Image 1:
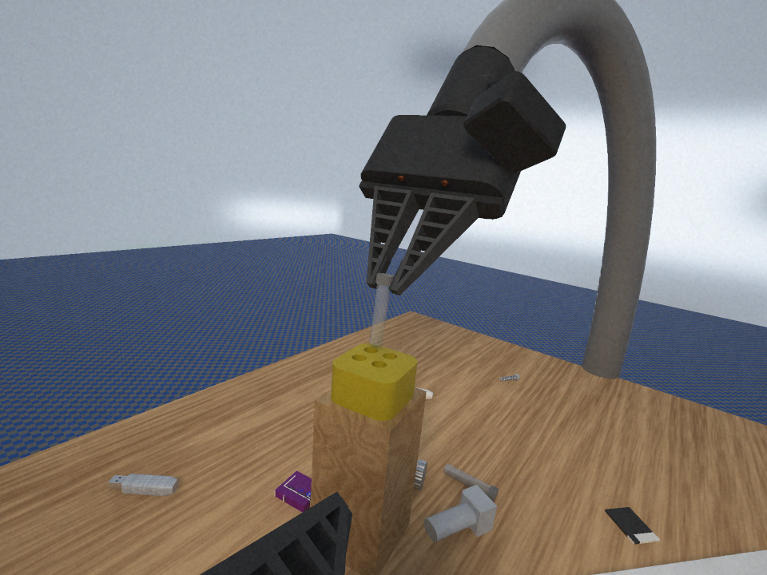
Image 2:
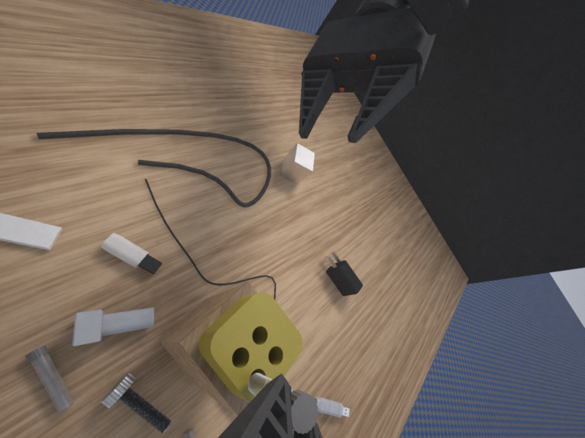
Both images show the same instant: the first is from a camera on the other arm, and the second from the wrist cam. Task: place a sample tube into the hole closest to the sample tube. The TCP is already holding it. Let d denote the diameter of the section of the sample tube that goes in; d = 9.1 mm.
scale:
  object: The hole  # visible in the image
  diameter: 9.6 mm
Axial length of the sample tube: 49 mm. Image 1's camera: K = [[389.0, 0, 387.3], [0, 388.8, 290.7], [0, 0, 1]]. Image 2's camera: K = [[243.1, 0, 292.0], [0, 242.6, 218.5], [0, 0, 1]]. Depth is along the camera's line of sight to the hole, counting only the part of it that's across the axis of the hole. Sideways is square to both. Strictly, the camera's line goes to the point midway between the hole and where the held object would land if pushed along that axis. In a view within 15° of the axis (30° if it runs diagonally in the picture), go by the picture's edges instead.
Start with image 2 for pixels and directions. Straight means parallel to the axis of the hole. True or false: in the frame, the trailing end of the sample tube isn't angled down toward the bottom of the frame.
False

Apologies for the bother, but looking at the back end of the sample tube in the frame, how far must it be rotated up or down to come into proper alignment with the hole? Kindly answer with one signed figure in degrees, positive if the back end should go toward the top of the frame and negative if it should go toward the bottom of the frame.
+4°

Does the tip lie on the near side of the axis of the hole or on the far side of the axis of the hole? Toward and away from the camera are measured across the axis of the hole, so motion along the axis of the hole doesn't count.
near side

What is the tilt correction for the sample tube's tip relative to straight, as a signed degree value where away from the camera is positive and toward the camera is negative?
-3°

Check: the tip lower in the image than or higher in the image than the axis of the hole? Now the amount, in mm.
lower, 2 mm

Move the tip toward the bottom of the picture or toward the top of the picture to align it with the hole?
up

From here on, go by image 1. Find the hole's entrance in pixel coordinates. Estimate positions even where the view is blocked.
(370, 350)

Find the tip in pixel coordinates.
(375, 343)

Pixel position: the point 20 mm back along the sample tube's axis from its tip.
(379, 316)

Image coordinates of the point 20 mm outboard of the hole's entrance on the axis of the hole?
(373, 323)

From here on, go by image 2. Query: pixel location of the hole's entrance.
(257, 379)

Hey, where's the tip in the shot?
(255, 382)

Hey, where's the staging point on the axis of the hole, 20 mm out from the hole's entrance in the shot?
(275, 385)

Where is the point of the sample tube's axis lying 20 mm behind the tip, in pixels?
(271, 392)

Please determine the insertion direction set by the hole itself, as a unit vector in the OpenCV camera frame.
[-0.53, 0.36, 0.77]

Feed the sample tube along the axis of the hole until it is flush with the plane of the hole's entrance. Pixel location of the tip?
(252, 381)

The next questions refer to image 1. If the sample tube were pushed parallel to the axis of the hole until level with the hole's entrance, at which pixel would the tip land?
(375, 349)
